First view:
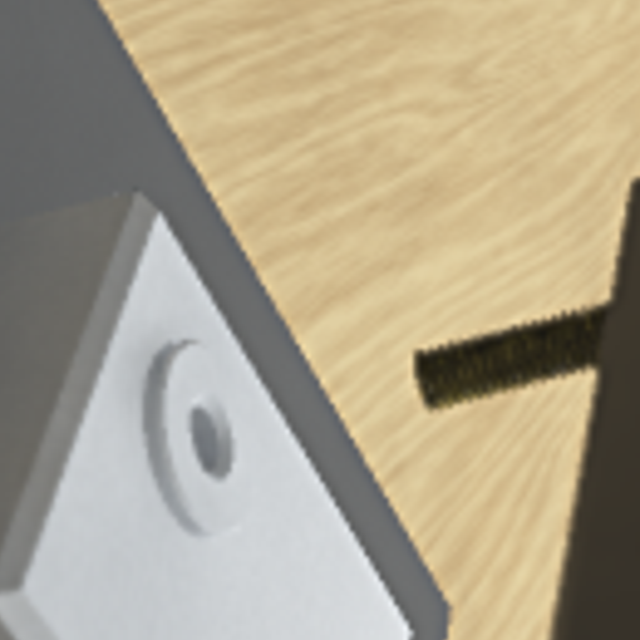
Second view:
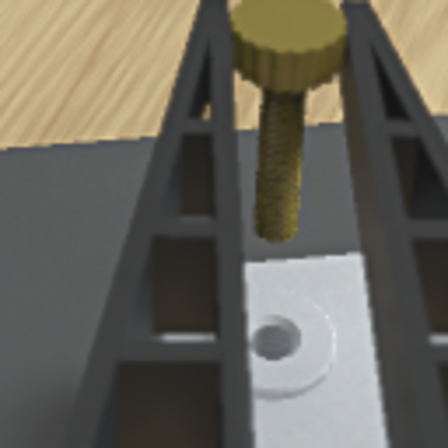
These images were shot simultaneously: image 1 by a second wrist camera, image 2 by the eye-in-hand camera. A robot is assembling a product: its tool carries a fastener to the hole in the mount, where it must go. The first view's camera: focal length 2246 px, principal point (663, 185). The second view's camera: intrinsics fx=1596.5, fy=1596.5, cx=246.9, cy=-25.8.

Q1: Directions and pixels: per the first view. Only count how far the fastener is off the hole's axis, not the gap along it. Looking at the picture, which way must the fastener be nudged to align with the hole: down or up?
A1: Down
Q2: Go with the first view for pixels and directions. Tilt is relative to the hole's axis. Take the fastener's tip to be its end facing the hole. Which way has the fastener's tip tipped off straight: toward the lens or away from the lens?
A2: Toward the lens, by 6.9°.
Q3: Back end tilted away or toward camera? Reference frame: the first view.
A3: away
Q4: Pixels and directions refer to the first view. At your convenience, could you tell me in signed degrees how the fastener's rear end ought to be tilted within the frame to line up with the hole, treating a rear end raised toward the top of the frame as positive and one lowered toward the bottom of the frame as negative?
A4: -2.5°
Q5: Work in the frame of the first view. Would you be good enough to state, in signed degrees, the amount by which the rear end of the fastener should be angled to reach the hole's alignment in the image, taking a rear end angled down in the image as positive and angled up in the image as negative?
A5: +2.5°
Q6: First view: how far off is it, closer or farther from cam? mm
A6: farther, 0.9 mm
